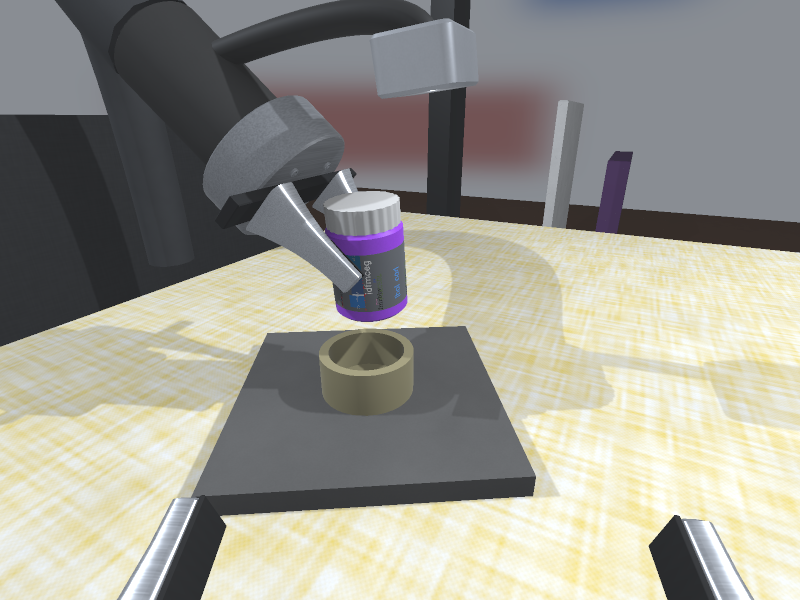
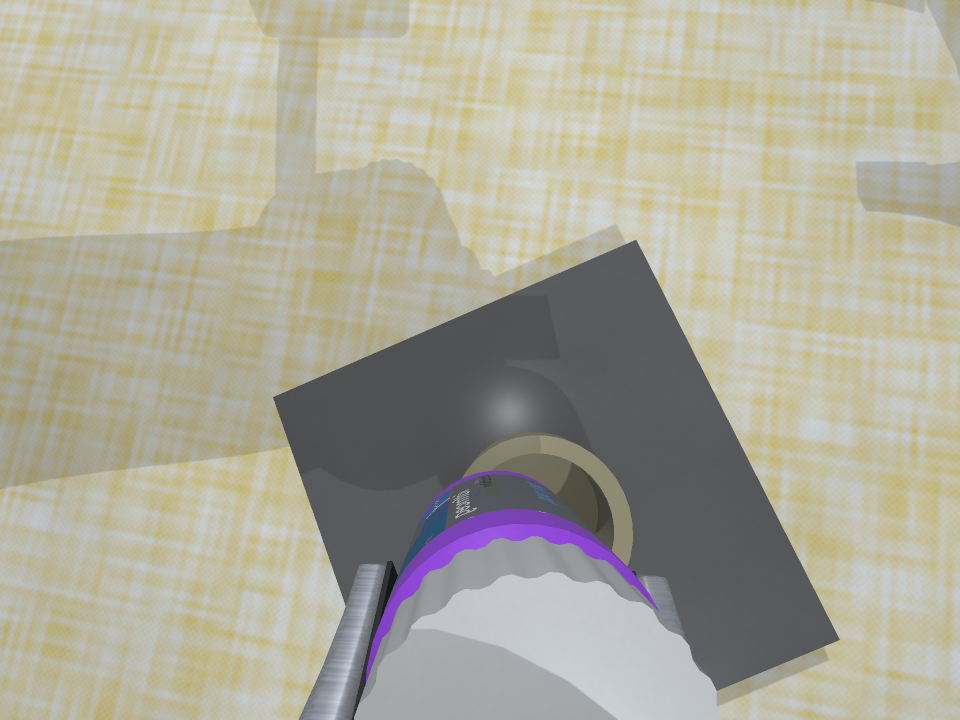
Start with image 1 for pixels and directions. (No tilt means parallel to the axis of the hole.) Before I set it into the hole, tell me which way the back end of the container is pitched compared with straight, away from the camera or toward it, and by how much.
Toward the camera by 5°
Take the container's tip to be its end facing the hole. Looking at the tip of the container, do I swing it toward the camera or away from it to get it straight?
Toward
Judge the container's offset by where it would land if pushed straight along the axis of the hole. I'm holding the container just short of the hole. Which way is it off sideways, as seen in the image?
Right.
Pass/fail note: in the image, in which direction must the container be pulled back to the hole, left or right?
Left
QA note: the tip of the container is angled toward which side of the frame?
Right
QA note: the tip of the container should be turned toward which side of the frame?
Left
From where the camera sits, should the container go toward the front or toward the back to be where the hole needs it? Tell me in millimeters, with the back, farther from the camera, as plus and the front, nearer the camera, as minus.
-11.2 mm
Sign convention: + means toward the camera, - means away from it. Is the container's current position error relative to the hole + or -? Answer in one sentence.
The error is -.
